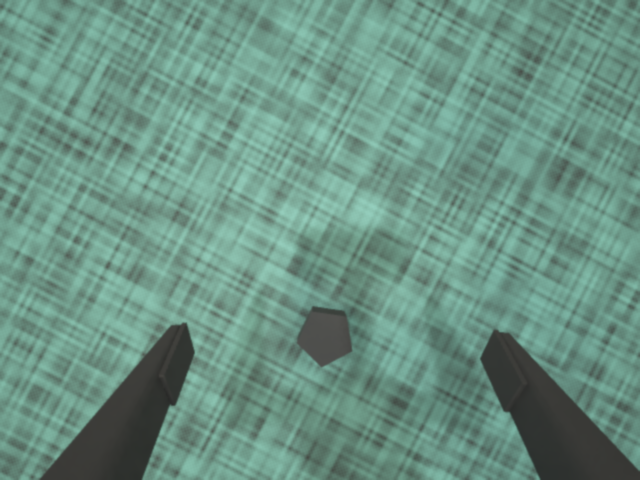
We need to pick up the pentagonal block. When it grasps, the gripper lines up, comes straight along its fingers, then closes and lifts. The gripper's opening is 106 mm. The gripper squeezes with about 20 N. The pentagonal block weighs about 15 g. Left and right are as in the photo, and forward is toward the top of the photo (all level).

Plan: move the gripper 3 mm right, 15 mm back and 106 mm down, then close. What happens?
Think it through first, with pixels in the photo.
Open fingertips: [253, 315] and [410, 319]
Their height above the table: 7 mm
Way in: clear.
The fingers overlap it by 20 mm from their tips.
Width at the pads: 36 mm
Once gripped, the pads press on it about 10° from head-on.
Weight: about 15 g
Center of mass: [325, 333]
The pads can hold that.
Answer: It's held firmly, and lifts cleanly.
